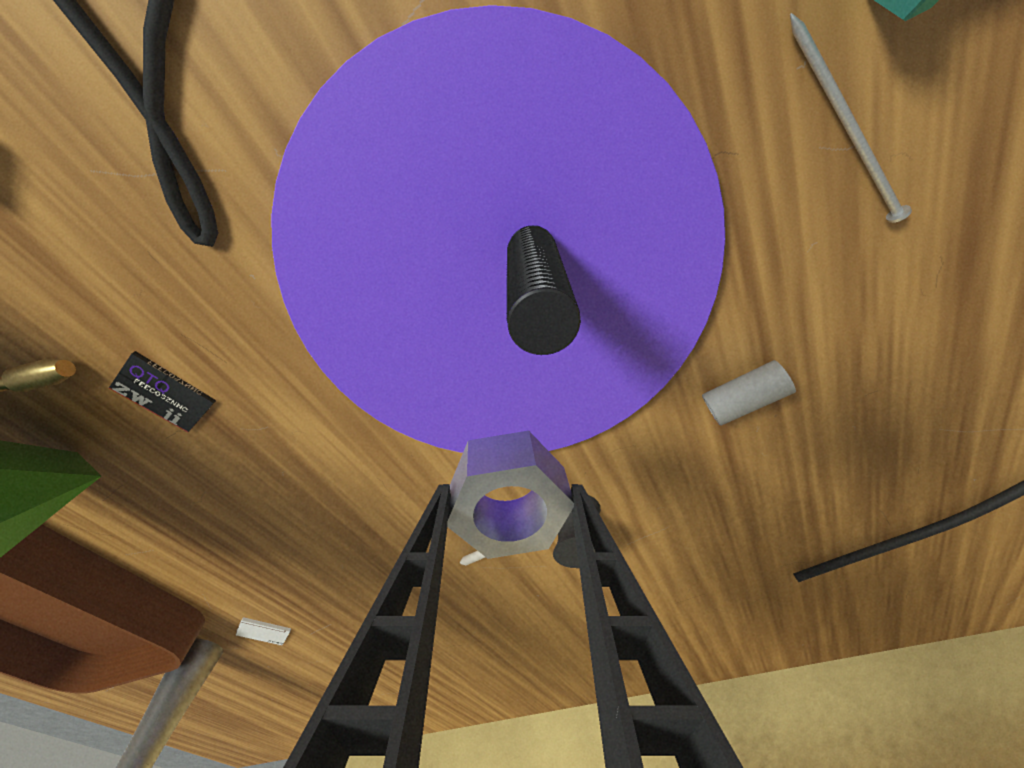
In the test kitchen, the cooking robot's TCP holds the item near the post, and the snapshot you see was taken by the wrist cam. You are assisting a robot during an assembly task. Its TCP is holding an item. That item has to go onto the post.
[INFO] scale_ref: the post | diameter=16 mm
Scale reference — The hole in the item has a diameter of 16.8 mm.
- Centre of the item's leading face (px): [506, 475]
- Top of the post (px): [544, 324]
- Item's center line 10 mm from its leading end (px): [509, 503]
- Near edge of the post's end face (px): [543, 291]
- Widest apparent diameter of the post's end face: 70 px
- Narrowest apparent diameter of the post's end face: 62 px
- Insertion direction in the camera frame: [0.00, -0.57, 0.82]
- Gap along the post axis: 5 mm
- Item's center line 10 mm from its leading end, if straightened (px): [506, 507]
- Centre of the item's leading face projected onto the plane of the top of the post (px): [506, 461]

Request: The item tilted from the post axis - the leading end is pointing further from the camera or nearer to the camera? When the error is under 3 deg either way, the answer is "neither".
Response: Further

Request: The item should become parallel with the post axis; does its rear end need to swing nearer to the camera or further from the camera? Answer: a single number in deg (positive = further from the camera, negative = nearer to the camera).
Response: 7.3

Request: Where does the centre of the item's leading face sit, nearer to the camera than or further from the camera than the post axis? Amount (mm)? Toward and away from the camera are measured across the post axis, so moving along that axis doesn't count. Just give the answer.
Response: Further, 39 mm

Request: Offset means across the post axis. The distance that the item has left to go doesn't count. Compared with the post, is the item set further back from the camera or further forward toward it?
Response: Further back

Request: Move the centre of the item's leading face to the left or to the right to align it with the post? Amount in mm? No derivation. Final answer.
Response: Right, 10 mm

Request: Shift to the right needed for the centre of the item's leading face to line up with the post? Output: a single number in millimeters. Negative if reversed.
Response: 10
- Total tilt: 8.4 deg
